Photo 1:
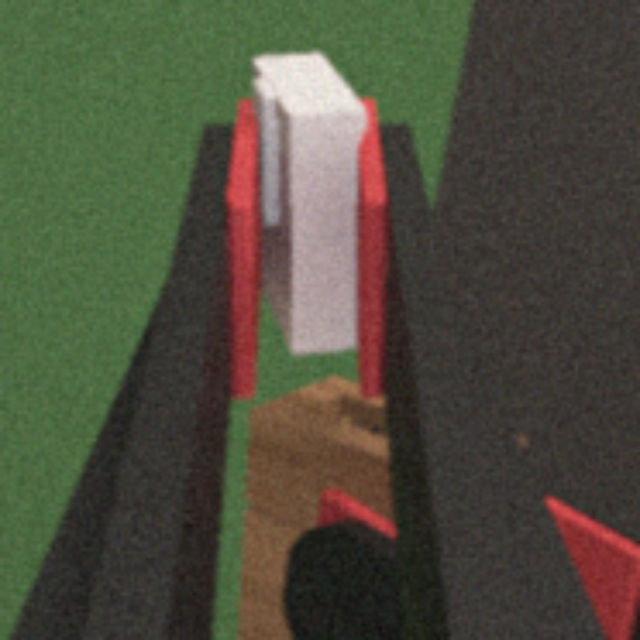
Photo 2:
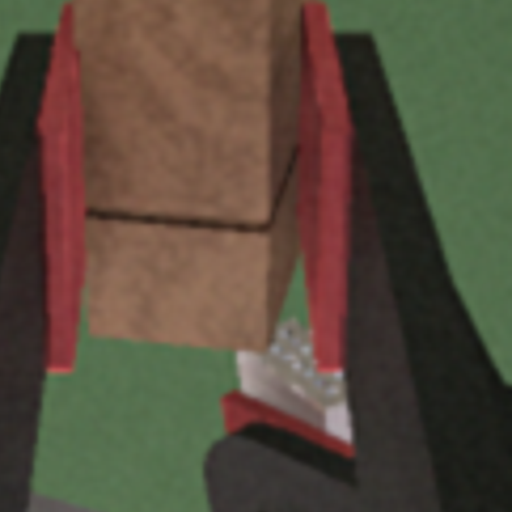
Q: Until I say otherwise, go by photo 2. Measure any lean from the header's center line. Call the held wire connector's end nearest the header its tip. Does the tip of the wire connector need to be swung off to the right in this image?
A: Yes.
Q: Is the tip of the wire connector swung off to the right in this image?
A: No.
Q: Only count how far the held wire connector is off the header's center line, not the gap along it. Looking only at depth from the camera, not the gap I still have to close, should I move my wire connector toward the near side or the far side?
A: Toward the near side.
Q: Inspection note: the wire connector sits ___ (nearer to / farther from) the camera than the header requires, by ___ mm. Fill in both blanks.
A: Farther from, 4 mm
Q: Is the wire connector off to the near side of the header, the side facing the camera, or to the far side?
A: far
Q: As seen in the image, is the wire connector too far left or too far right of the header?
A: Too far right
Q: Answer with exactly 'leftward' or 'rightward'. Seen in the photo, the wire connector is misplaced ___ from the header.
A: rightward
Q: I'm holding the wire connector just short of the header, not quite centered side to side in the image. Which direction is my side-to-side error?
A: Rightward.
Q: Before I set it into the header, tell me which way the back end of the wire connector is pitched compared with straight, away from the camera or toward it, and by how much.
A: Toward the camera by 4°
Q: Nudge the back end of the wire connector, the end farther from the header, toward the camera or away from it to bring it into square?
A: Away from it
